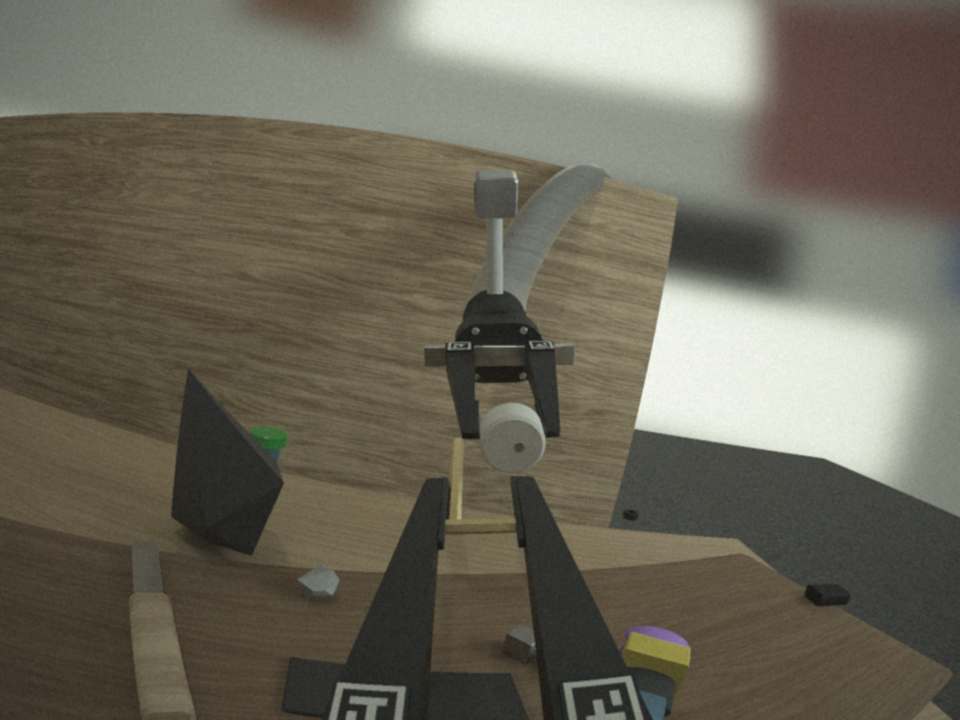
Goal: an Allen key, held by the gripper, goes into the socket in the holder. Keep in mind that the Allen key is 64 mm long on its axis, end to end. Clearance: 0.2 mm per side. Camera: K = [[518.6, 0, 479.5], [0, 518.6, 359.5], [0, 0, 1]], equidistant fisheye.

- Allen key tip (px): x=457, y=441
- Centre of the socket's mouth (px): x=519, y=447
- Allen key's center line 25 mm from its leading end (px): x=456, y=471
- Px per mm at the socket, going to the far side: 1.8
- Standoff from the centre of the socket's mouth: 9.5 mm
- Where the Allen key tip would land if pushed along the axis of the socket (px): x=458, y=432
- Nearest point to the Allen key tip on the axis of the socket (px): x=520, y=457
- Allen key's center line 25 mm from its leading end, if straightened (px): x=456, y=471

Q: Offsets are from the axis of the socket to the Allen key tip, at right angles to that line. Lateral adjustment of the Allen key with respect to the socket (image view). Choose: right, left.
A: Right

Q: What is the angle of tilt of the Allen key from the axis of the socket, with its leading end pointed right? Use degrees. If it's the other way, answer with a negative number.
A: 0

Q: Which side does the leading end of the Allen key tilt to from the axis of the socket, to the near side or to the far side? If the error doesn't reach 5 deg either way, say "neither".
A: neither

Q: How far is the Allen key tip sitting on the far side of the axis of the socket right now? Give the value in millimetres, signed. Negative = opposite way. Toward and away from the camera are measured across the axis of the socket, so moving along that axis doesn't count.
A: -10.3

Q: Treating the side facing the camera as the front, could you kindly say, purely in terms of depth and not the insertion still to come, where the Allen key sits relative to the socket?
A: In front of it
